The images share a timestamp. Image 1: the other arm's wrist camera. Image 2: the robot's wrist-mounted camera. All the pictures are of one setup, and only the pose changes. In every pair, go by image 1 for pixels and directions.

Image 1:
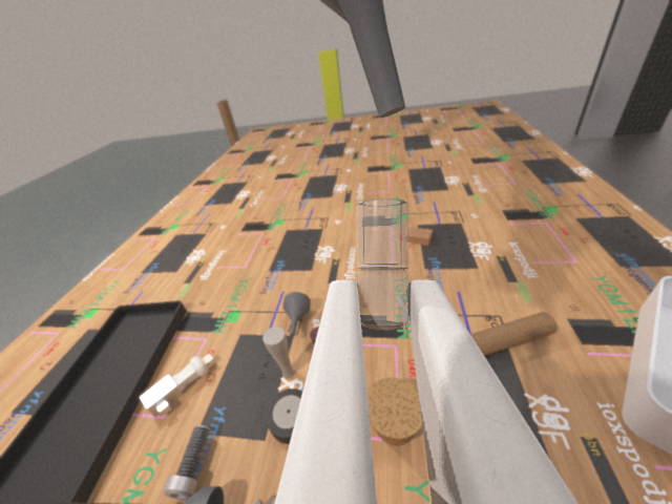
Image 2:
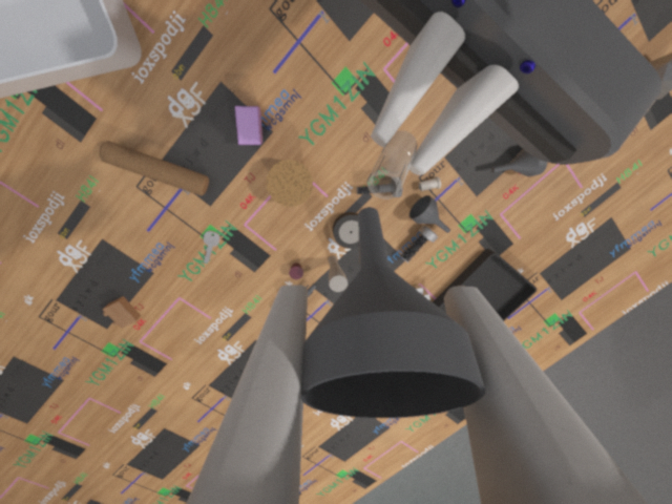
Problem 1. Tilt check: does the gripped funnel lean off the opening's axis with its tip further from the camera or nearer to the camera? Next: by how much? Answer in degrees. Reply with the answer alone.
14.2 degrees further
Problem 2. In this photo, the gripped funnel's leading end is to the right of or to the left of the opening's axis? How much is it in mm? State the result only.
2.5 mm right
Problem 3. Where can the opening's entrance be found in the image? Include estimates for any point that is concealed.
[382, 202]
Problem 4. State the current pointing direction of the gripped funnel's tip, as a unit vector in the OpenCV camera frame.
[0.32, 0.93, 0.18]

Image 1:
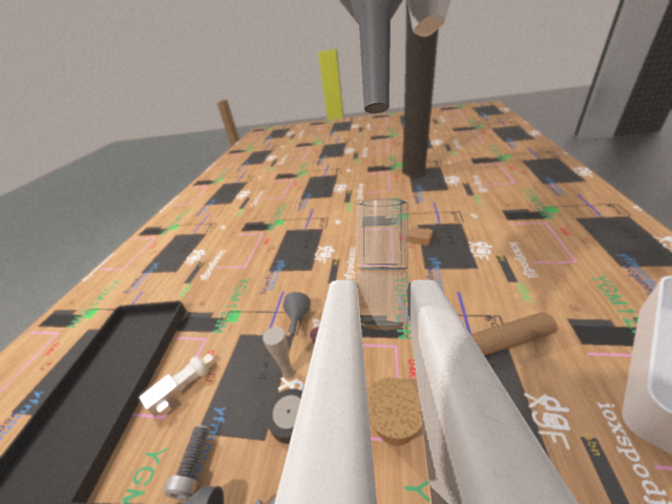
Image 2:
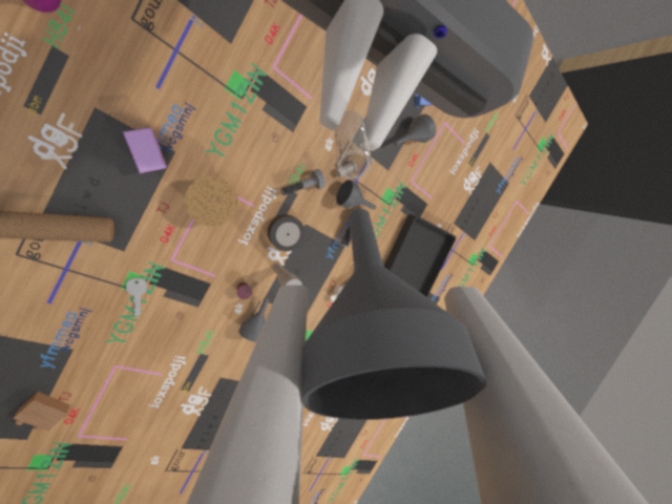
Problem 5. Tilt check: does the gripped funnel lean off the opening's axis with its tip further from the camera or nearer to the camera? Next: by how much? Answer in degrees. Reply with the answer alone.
1.8 degrees further
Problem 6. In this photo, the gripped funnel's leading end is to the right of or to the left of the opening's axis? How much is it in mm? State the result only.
1.3 mm left
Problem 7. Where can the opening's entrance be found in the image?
[382, 202]
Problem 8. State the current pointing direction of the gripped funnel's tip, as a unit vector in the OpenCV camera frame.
[0.03, 1.00, 0.03]
